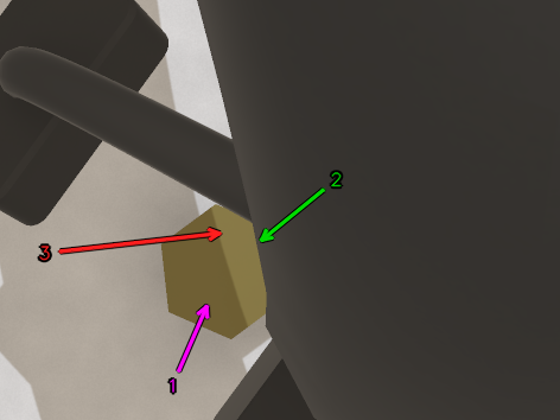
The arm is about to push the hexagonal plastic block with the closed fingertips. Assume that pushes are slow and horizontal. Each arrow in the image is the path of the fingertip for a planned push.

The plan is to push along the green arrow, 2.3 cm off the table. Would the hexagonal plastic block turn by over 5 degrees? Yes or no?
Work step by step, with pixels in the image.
The push goes from (323, 190) to (261, 239).
In the image, it goes mostly left.
The center of mass is at (223, 272).
The push's line passes through the center of mass.
Pushing left, through the center of mass, slides it with almost no turn.
Answer: No
